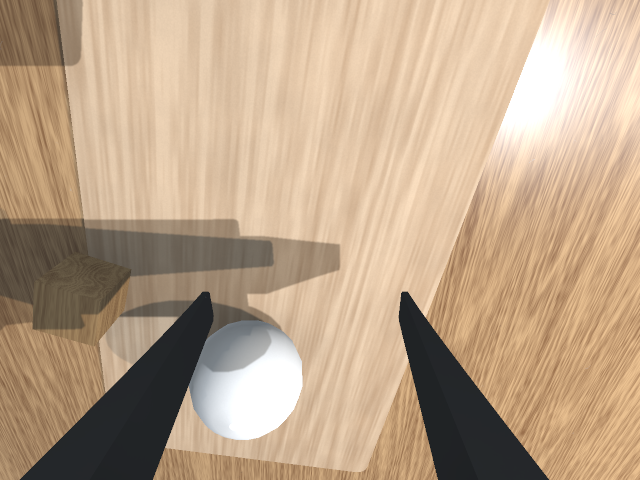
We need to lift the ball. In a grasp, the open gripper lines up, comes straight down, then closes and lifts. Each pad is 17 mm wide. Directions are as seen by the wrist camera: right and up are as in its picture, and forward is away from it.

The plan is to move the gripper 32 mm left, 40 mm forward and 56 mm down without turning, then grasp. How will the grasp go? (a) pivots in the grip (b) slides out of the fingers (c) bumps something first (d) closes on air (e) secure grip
e

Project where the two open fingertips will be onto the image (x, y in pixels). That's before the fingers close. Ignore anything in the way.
(177, 387) and (329, 388)

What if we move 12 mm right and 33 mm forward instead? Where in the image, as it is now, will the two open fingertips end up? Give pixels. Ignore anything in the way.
(250, 293) and (407, 293)

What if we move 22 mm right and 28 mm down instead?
(258, 364) and (447, 364)
